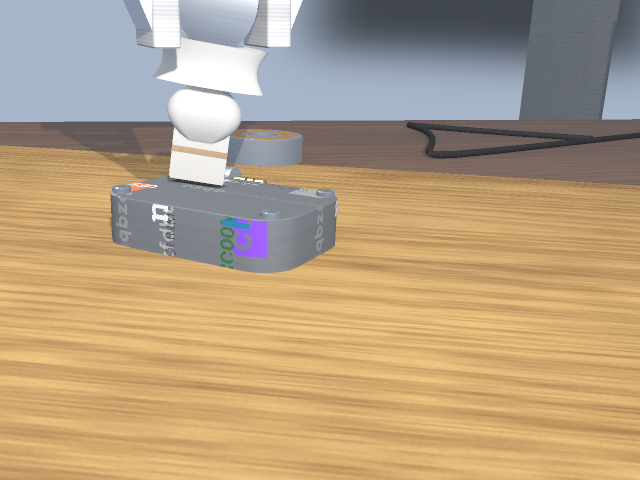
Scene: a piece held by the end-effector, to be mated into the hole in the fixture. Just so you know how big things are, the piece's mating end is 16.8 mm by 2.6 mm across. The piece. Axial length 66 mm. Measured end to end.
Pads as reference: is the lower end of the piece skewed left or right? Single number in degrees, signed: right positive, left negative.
-7

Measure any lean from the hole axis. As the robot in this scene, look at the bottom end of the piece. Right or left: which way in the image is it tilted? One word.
left

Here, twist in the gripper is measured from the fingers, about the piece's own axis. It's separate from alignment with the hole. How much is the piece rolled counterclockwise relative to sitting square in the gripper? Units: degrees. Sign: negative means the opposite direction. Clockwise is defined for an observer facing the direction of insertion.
-25

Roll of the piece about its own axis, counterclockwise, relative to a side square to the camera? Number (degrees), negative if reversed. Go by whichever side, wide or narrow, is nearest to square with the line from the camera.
-5

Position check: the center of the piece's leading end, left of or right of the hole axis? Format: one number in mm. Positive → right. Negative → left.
-0.7

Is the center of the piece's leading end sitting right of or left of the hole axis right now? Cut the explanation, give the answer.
left

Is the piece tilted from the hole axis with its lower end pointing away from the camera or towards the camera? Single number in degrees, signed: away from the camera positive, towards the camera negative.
5

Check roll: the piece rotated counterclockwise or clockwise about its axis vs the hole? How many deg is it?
30 degrees counterclockwise

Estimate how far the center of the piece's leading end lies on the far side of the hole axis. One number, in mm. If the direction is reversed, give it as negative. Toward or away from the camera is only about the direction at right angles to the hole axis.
-1.6

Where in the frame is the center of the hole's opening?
(198, 183)

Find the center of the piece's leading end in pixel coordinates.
(196, 180)

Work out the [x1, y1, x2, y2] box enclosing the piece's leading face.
[170, 175, 222, 185]

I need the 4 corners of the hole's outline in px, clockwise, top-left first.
(172, 180), (179, 179), (225, 186), (219, 187)

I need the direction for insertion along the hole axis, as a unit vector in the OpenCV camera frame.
[-0.05, 0.96, 0.28]

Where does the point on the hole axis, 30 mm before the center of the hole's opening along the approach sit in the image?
(198, 85)

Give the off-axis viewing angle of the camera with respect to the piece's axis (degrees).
74

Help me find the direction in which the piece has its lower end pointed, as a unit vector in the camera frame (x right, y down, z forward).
[-0.18, 0.93, 0.33]

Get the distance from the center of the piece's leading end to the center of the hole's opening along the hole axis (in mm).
1.3

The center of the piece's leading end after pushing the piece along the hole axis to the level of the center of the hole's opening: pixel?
(196, 184)

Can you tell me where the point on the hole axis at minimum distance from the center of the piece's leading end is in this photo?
(198, 179)

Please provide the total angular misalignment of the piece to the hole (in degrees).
8
